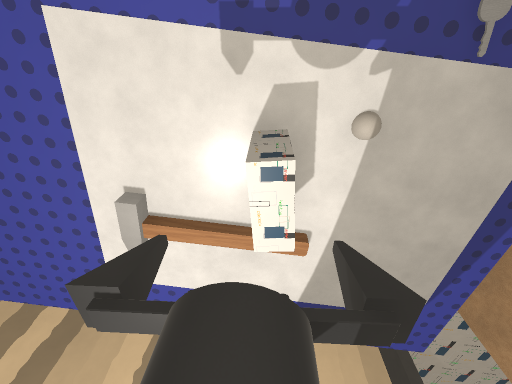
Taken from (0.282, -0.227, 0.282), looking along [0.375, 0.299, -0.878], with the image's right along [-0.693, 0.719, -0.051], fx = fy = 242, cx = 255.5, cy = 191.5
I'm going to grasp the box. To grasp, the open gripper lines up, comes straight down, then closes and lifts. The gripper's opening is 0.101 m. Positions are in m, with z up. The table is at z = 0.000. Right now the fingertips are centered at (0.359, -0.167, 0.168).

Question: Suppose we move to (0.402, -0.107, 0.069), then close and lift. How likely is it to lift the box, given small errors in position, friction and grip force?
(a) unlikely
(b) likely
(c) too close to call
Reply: b

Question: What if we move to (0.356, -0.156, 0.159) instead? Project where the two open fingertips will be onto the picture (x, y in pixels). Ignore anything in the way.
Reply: (188, 238) and (344, 243)

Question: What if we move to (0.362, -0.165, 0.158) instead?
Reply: (173, 234) and (328, 239)

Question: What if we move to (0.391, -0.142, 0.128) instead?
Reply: (187, 246) and (308, 251)

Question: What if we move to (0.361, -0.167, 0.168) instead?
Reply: (165, 241) and (330, 246)

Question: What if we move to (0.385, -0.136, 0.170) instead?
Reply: (182, 287) and (331, 294)

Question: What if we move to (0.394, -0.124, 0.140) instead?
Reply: (199, 271) and (323, 275)

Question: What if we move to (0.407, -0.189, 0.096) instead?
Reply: (147, 204) and (257, 207)

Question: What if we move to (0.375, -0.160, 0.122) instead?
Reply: (184, 218) and (308, 222)
